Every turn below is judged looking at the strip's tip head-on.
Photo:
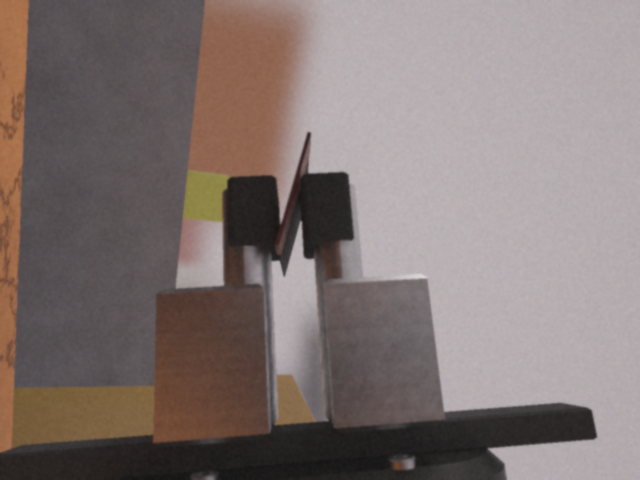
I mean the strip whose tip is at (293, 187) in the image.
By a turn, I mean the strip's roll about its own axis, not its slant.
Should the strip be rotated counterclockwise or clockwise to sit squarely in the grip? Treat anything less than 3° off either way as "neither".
counterclockwise
